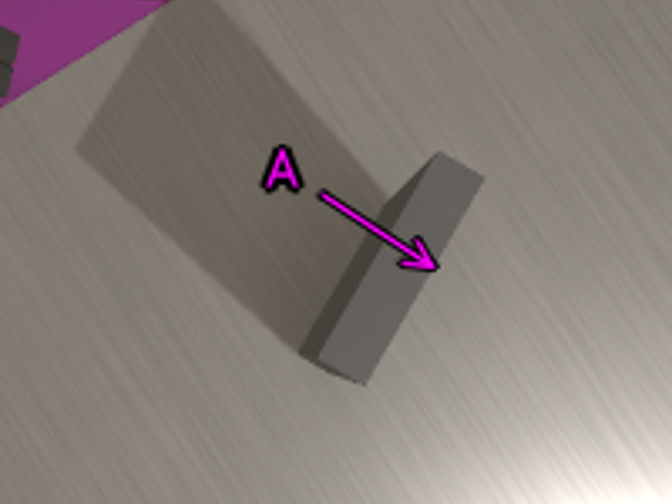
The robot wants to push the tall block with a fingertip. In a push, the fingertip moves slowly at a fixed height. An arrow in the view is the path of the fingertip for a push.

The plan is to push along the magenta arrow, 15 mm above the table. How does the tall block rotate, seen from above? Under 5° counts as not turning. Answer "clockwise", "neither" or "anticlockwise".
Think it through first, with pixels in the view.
The push goes from [322, 195] to [432, 266].
In the view, it goes mostly right.
The center of mass is at [375, 280]. Projected to the push's height, it's at [360, 288].
The push's line passes above the center of mass.
Pushing right, above the center of mass, turns it clockwise.
Answer: clockwise
